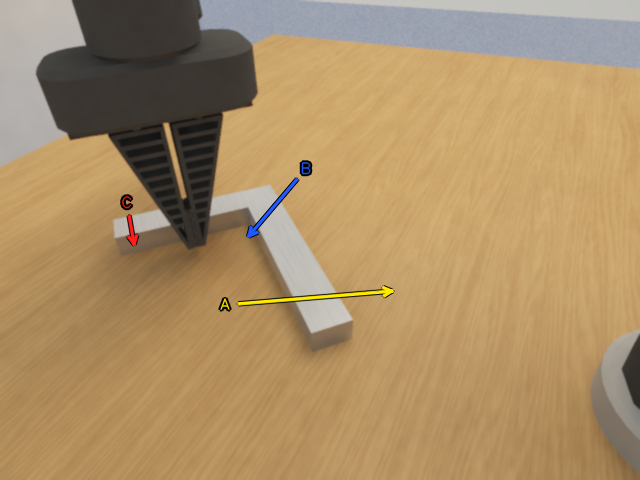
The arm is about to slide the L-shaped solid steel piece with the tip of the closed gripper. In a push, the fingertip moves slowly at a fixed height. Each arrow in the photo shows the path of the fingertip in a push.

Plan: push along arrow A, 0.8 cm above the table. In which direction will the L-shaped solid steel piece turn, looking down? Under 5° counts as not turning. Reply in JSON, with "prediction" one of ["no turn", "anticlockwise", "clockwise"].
{"prediction": "anticlockwise"}
